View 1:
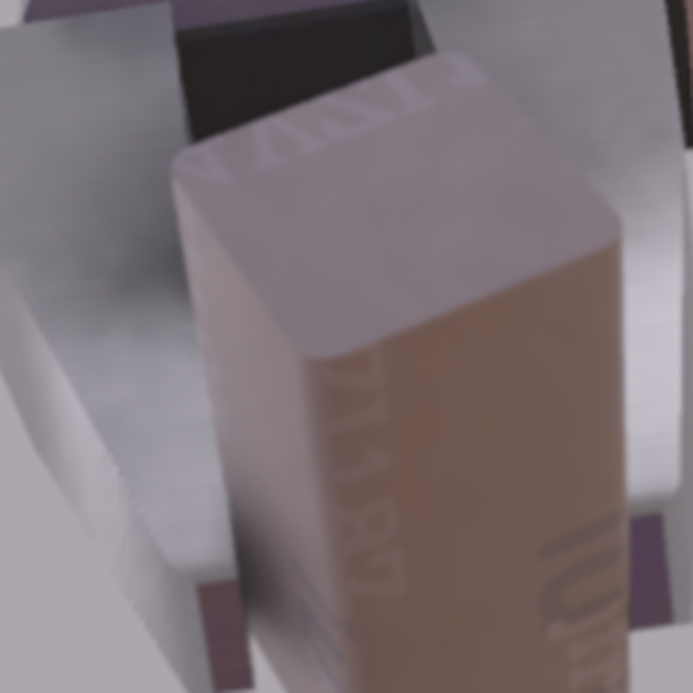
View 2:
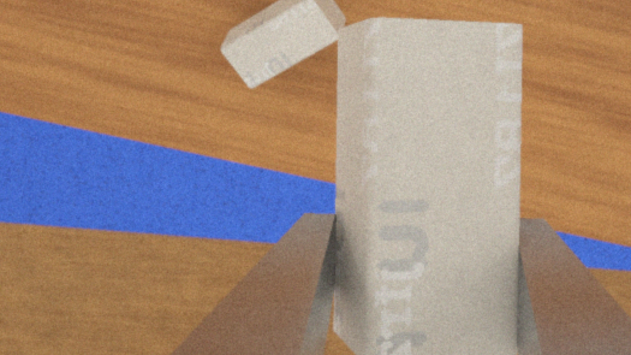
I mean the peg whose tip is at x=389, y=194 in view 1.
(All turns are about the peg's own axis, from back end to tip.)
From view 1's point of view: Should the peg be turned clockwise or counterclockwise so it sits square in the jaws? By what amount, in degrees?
Clockwise, 19°
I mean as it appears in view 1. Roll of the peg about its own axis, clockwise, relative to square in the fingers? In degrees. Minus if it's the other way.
-19
